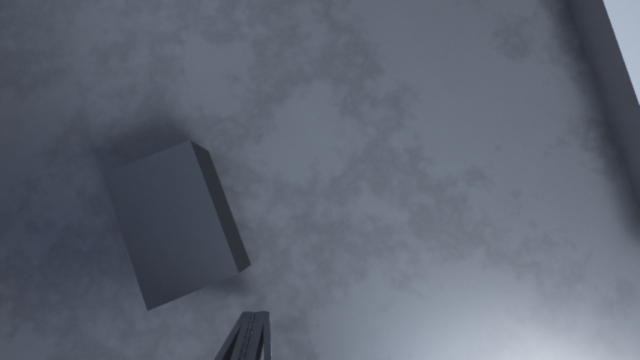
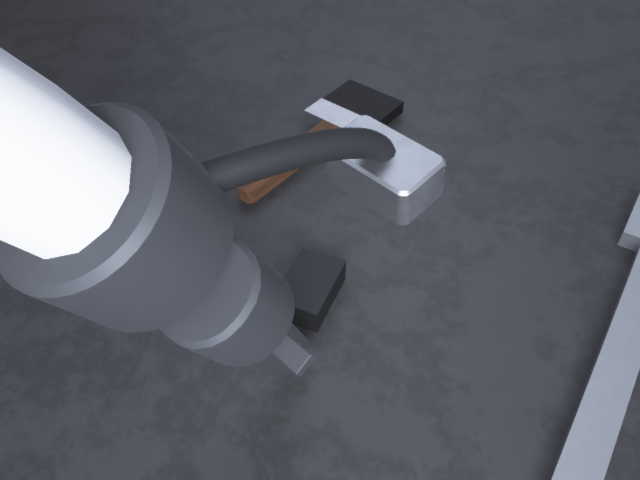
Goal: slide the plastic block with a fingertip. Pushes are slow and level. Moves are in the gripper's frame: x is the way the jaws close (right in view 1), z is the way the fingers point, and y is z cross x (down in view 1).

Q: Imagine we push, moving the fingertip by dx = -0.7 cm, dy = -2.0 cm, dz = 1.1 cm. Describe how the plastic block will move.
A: It slides, and turns counterclockwise by about 10° (seen from above).

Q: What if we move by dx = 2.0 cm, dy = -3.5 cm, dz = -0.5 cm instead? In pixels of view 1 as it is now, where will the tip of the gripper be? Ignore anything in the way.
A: [308, 242]

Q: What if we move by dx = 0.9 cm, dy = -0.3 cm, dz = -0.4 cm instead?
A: [278, 317]

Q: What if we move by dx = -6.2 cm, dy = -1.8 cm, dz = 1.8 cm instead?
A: [106, 247]
